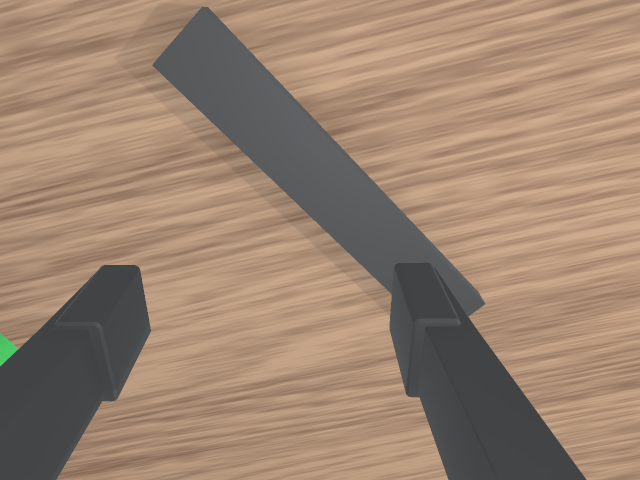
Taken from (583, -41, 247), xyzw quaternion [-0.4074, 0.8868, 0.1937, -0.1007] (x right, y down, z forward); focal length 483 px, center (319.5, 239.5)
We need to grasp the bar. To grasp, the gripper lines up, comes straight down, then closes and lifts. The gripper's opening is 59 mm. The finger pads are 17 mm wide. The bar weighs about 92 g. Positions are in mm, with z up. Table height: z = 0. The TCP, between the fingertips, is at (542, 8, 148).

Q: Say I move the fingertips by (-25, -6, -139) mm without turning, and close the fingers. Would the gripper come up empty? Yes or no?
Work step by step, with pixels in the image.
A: Open fingertips: (273, 179) and (387, 178)
Their height above the table: 9 mm
Way in: a finger hits the bar at (269, 164).
Answer: Yes
